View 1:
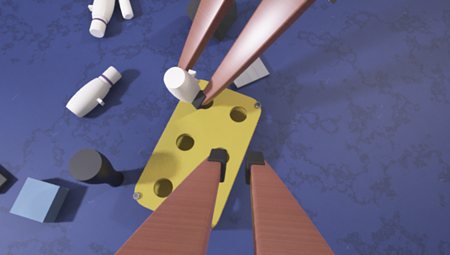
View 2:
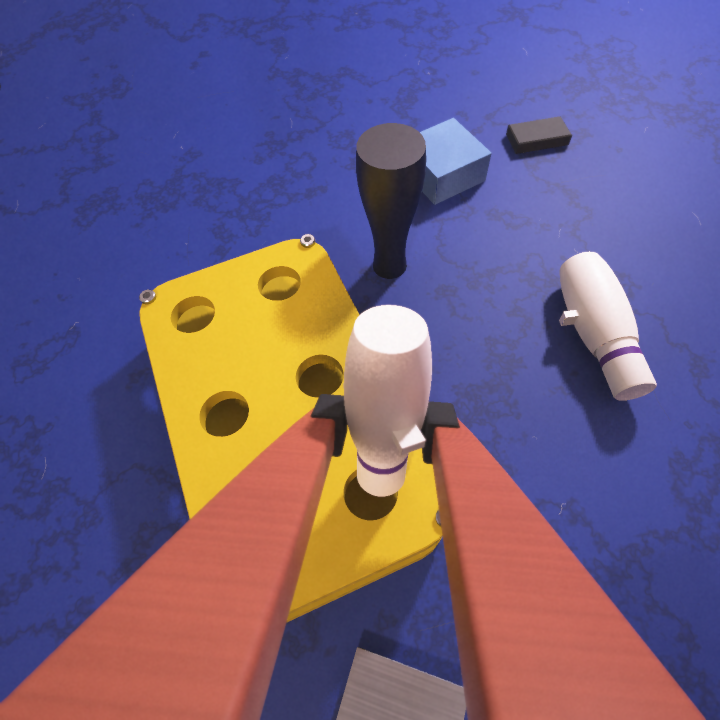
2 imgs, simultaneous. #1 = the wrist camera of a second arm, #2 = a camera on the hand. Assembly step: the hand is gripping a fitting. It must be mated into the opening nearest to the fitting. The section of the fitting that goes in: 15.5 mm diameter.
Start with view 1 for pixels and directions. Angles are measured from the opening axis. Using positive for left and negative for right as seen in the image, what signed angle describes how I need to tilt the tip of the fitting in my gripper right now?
15.0°

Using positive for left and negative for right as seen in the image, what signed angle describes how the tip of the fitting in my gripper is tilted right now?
-15.0°

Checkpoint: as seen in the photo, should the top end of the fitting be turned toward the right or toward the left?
right

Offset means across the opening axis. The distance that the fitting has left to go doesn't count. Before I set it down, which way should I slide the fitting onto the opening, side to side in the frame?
Right

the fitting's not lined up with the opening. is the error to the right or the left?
to the left

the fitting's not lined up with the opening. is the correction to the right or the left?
to the right

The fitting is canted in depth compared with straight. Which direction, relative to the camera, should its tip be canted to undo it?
Toward the camera

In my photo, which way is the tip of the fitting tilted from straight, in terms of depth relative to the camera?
Away from the camera
